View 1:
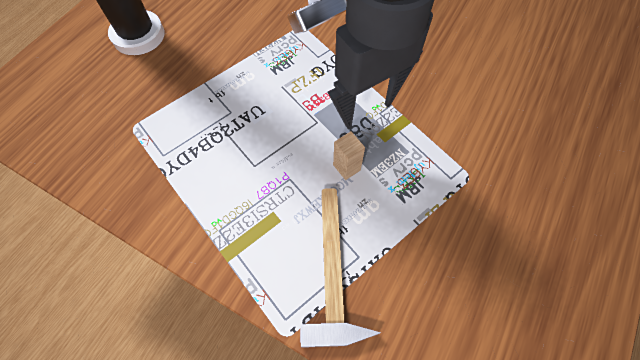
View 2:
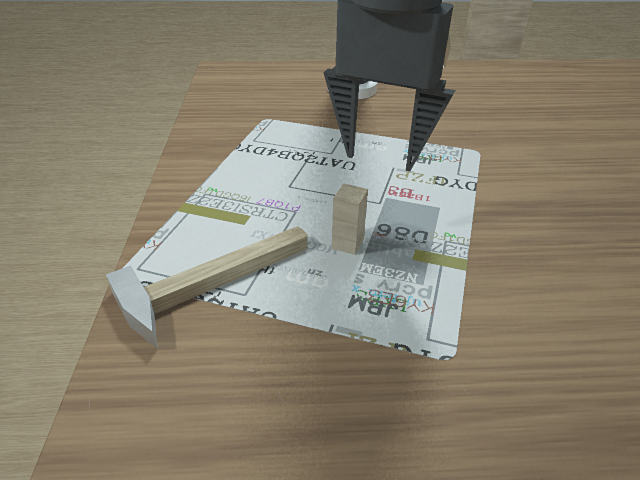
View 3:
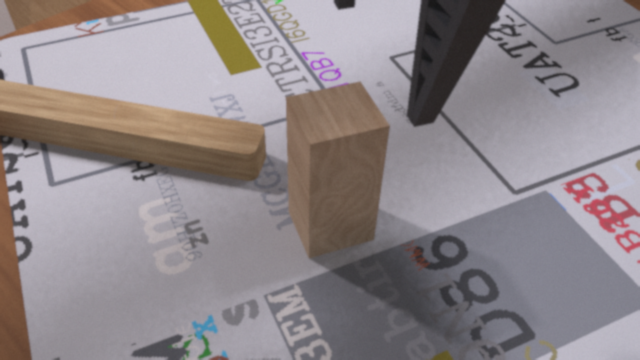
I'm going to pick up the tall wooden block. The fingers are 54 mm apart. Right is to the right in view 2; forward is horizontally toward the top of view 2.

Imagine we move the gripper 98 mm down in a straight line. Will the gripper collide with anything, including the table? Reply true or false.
true
